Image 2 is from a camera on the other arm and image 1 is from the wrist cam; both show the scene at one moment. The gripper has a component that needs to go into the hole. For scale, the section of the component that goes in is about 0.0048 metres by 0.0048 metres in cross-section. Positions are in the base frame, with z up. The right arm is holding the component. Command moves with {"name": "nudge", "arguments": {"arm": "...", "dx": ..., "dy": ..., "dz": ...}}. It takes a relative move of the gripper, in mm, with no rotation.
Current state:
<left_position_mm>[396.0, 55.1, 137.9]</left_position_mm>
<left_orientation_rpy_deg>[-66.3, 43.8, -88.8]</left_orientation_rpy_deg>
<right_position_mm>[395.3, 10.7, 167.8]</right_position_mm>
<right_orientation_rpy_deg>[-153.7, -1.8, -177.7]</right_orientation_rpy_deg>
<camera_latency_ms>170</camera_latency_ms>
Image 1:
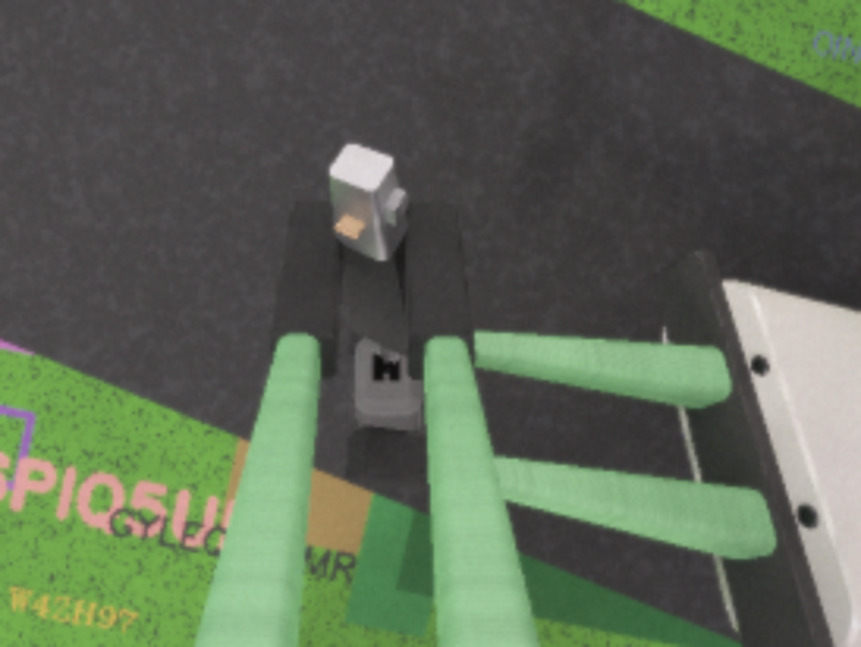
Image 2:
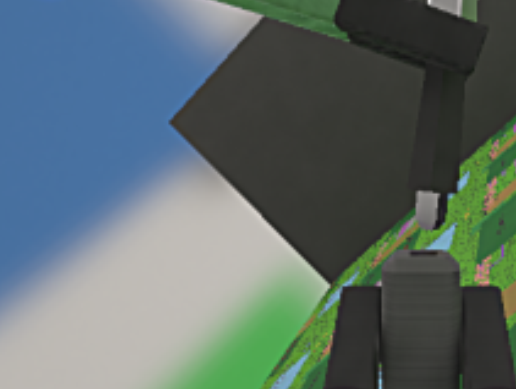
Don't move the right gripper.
{"name": "nudge", "arguments": {"arm": "right", "dx": 0.0, "dy": 0.0, "dz": 0.0}}
